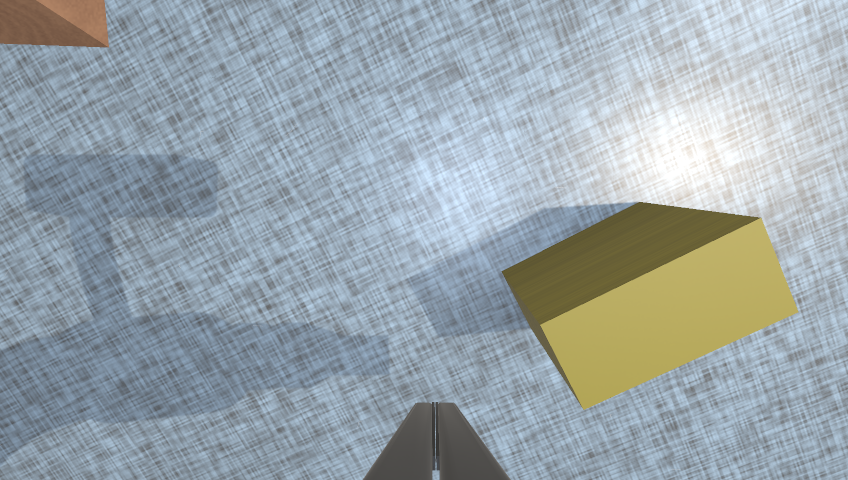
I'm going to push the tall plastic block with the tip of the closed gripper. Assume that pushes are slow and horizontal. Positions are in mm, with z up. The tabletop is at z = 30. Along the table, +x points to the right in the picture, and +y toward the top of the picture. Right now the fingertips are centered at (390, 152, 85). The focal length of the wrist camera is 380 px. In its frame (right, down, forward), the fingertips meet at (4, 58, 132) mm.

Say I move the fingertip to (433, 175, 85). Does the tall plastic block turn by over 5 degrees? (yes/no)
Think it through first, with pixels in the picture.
The push goes from (435, 407) to (564, 346).
In the picture, it goes mostly right.
The center of mass is at (616, 287). Projected to the push's height, it's at (649, 307).
The push's line passes through the center of mass.
Pushing right, through the center of mass, slides it with almost no turn.
Answer: no

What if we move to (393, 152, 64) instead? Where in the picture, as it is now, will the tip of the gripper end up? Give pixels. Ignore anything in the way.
(442, 376)

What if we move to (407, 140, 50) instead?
(472, 385)
